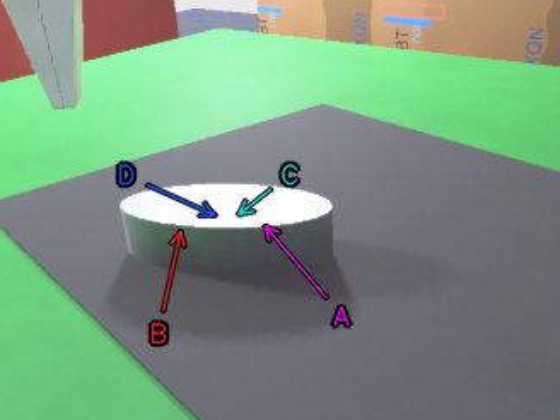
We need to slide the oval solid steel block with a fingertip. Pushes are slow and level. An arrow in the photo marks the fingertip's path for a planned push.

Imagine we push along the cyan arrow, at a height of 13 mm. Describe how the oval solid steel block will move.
It slides along with almost no turn.
